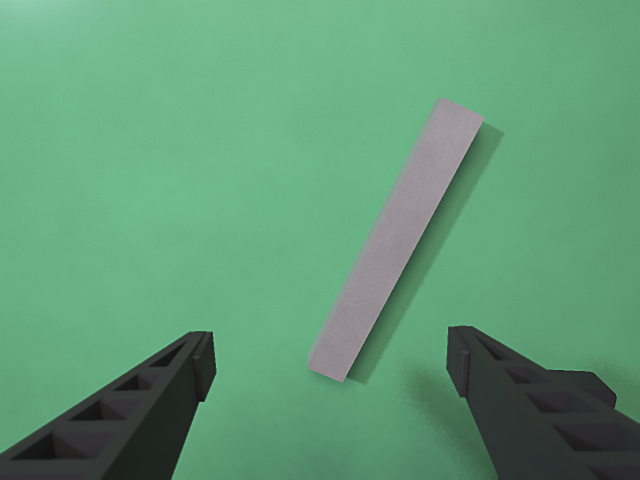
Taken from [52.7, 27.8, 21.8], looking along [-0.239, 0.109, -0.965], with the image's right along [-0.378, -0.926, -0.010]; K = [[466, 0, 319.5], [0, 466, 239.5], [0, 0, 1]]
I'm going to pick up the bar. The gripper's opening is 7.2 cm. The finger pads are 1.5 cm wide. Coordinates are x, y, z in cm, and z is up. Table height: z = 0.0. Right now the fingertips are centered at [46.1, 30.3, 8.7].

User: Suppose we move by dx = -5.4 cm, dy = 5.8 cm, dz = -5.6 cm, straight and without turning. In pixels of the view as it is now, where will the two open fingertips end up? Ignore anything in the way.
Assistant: [180, 431] and [334, 428]

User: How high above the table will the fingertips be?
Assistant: 3.1 cm

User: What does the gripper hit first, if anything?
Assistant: Nothing

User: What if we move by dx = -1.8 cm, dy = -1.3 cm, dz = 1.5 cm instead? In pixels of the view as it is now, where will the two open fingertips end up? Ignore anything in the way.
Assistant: [269, 414] and [522, 410]
